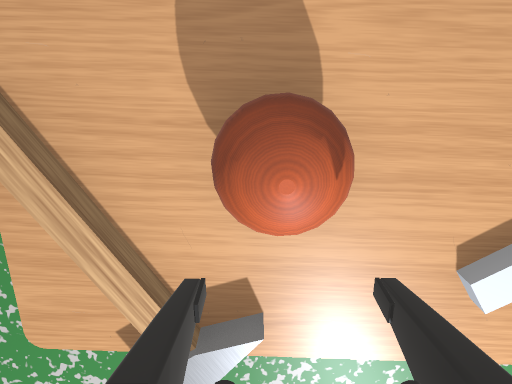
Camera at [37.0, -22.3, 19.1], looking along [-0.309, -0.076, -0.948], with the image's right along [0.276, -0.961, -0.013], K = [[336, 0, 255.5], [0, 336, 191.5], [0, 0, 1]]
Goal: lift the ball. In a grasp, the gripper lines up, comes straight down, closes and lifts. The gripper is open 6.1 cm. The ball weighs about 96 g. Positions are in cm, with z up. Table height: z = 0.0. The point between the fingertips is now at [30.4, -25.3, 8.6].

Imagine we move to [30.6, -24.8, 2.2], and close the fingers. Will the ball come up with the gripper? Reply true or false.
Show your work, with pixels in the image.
Open fingertips: [216, 213] and [328, 212]
Their height above the table: 2.2 cm
Way in: clear.
The fingers overlap it by 3.3 cm from their tips.
They only catch its edge, so the first finger pushes it aside.
Answer: false
